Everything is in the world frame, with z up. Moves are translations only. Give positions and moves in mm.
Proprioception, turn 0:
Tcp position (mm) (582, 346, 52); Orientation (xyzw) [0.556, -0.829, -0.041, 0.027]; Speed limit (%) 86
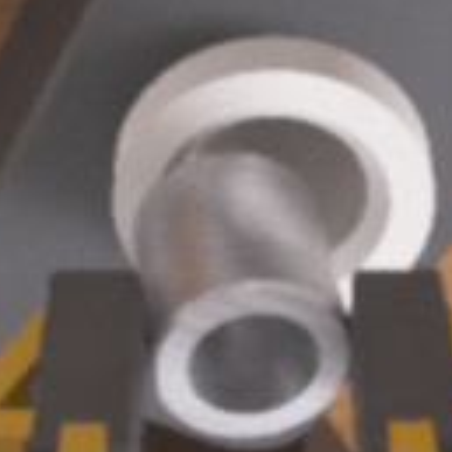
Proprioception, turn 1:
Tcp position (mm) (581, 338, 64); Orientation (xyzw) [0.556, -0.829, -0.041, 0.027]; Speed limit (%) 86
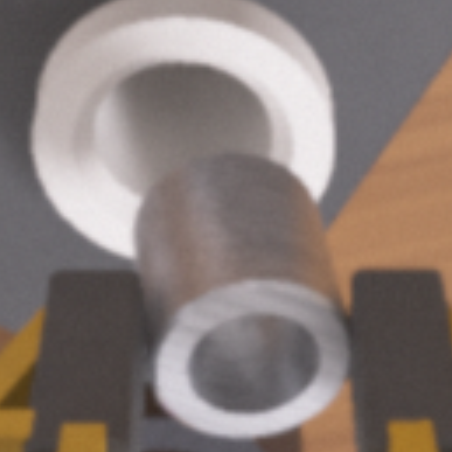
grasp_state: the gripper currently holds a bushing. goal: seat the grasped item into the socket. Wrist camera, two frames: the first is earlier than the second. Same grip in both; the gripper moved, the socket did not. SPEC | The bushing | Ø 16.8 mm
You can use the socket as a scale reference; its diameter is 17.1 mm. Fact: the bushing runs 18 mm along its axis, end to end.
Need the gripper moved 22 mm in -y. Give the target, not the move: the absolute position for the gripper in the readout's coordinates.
(581, 316, 64)
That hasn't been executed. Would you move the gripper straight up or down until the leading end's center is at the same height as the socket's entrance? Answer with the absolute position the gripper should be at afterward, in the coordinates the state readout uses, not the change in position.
(581, 338, 51)
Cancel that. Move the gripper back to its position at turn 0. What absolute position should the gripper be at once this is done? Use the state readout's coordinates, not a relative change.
(582, 346, 52)
